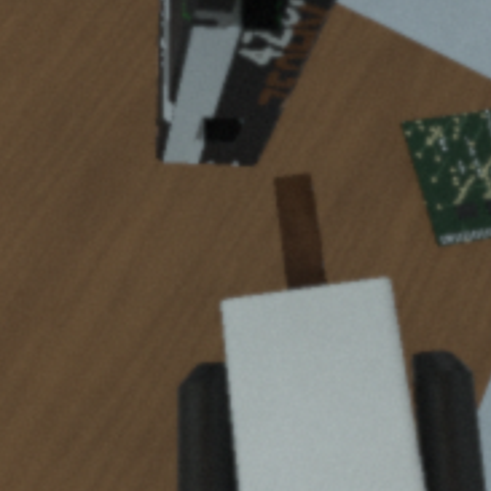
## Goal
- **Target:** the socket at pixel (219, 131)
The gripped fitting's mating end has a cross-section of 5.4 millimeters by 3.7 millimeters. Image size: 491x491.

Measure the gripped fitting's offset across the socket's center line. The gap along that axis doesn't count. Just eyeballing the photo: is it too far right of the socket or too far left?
It's too far right.

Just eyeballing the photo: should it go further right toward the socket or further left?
It should go further left.

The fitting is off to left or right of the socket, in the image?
Right

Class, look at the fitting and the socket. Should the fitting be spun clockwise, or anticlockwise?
clockwise

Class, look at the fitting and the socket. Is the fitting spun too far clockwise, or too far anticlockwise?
anticlockwise

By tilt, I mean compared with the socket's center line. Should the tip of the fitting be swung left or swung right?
It should be swung right.

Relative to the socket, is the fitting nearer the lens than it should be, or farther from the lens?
Nearer
